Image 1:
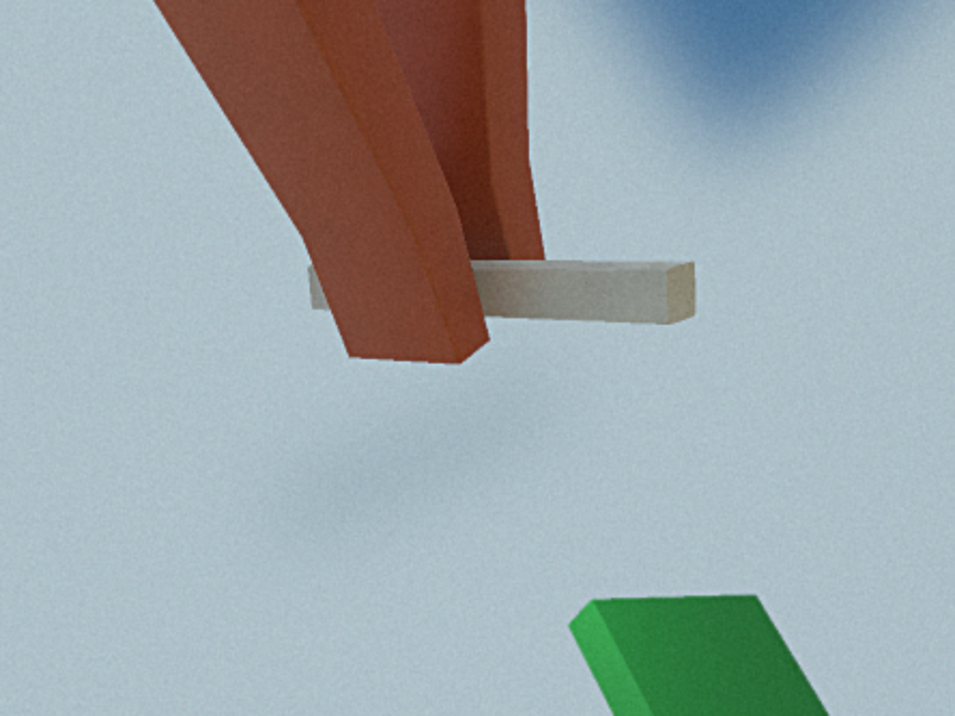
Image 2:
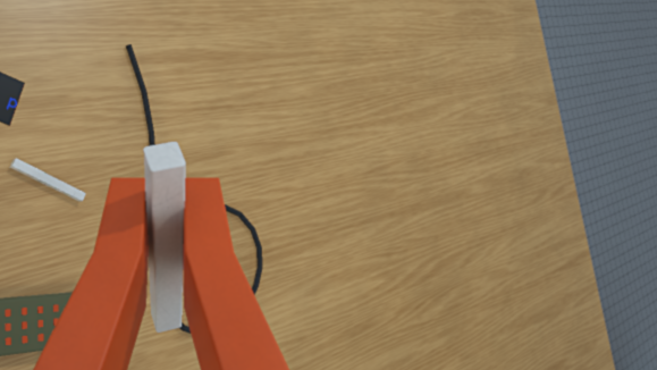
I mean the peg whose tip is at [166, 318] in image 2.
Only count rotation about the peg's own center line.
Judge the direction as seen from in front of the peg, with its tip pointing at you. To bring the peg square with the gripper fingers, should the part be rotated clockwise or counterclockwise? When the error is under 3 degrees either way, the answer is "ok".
Counterclockwise

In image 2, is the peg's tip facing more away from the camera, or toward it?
Away

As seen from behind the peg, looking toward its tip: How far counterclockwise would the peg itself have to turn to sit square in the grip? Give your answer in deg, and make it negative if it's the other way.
-15.7

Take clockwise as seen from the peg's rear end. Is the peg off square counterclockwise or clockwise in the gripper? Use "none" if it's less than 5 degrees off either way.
Counterclockwise

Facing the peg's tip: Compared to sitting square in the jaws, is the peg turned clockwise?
Yes
